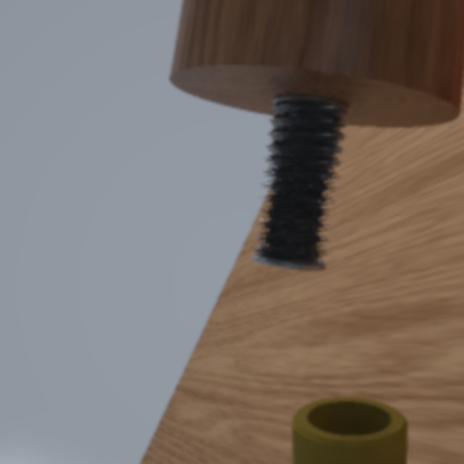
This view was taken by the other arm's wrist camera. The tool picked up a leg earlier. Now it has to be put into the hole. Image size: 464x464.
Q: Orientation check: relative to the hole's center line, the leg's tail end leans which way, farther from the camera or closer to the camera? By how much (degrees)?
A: Farther, 6 degrees
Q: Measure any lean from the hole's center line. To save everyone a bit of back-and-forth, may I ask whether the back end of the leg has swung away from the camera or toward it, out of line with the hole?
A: Away
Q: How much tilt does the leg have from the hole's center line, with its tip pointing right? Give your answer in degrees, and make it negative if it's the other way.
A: -9
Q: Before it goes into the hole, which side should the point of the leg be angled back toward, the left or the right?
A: It should be angled back toward the right.
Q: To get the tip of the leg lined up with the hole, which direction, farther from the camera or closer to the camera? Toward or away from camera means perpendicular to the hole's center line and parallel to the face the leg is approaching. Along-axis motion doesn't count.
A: Closer
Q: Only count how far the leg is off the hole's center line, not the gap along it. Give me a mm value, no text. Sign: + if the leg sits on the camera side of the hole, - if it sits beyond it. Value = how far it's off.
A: -3.1
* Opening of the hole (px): (348, 417)
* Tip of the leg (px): (288, 265)
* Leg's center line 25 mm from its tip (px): (324, 12)
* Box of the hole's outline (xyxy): [306, 401, 391, 435]
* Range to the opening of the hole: 6.7 cm
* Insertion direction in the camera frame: [0.04, 0.98, 0.20]
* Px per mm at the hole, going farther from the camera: 4.1
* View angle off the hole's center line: 66 degrees
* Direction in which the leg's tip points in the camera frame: [-0.13, 0.98, 0.13]
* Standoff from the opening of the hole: 15.2 mm
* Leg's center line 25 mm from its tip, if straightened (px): (282, 4)
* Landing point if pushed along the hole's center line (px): (291, 405)
